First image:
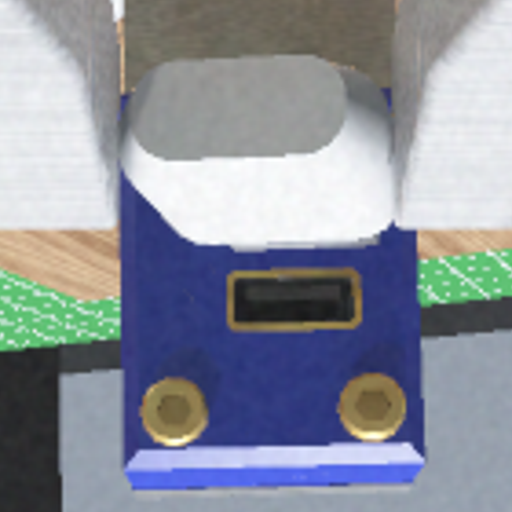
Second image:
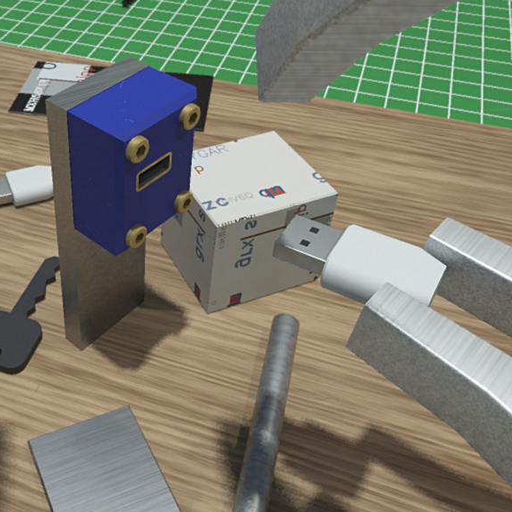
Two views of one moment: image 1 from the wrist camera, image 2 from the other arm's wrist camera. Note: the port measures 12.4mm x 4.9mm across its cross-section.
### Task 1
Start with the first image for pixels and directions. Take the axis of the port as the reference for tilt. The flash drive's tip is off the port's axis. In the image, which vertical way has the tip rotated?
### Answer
Up
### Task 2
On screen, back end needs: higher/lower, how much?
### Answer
Higher, 2°
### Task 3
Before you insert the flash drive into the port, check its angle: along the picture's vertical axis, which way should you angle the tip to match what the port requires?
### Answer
Down
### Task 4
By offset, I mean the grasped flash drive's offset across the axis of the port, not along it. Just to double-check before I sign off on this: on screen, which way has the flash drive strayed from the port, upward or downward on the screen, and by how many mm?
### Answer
Downward, 2 mm
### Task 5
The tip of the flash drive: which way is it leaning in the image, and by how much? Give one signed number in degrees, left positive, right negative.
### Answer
-9°
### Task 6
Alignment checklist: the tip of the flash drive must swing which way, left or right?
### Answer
left
